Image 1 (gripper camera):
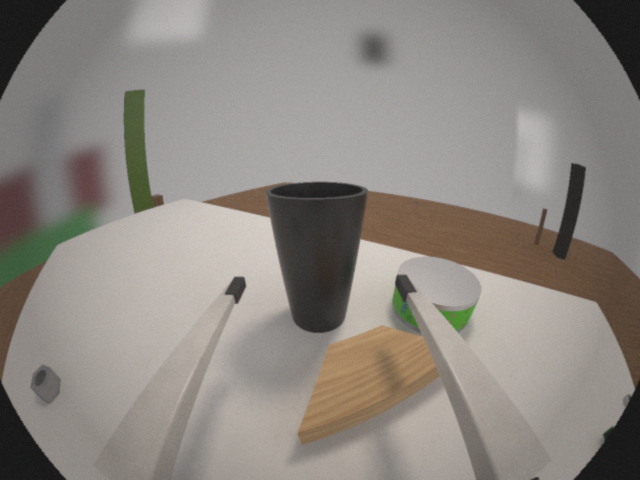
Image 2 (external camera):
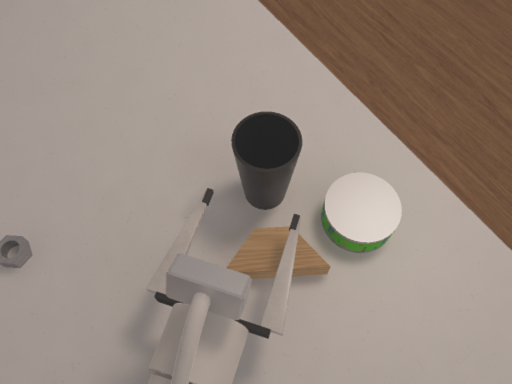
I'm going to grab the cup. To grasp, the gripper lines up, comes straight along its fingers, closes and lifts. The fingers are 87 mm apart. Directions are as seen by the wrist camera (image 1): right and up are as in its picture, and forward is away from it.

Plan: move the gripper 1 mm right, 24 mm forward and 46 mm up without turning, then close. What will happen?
It's held firmly, and lifts cleanly.

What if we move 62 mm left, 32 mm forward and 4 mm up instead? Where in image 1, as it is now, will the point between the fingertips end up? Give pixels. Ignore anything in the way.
(236, 267)

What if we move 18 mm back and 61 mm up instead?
(320, 163)
